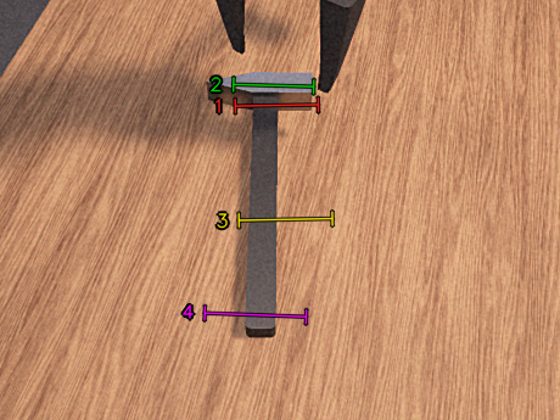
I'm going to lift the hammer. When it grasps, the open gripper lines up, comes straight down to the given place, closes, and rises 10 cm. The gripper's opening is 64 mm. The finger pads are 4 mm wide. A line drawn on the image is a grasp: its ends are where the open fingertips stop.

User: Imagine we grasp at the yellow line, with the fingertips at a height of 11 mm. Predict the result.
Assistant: It swings in the fingers, since they grip too far from its center of mass.
